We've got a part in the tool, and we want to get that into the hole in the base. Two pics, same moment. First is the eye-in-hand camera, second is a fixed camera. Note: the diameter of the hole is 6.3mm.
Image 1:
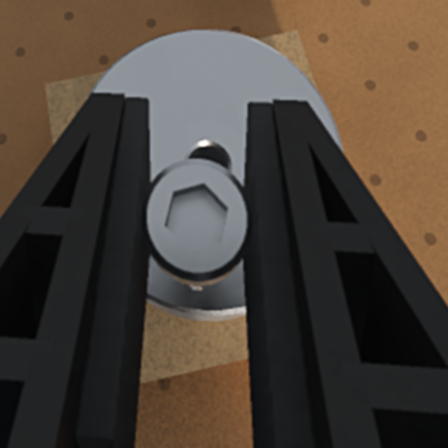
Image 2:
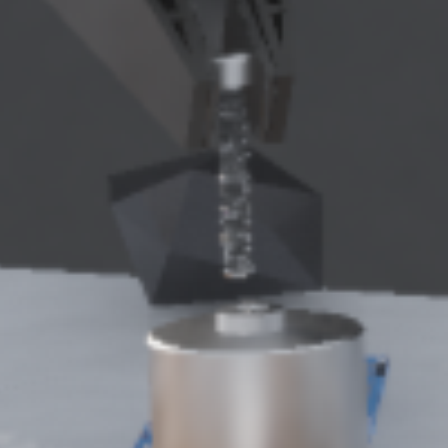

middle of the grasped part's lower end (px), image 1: (196, 265)
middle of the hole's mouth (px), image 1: (207, 165)
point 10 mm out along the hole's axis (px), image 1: (208, 150)
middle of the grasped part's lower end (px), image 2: (238, 272)
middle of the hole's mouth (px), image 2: (250, 309)
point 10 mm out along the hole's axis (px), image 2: (248, 258)
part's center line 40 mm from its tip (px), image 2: (229, 73)
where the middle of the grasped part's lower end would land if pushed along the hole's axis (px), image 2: (239, 296)
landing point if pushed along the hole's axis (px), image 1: (196, 268)
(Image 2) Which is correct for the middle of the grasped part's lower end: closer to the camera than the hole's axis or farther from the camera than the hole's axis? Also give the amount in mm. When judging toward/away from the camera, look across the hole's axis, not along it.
farther, 13.6 mm
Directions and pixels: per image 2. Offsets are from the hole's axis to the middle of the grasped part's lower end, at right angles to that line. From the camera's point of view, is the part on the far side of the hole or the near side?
The far side
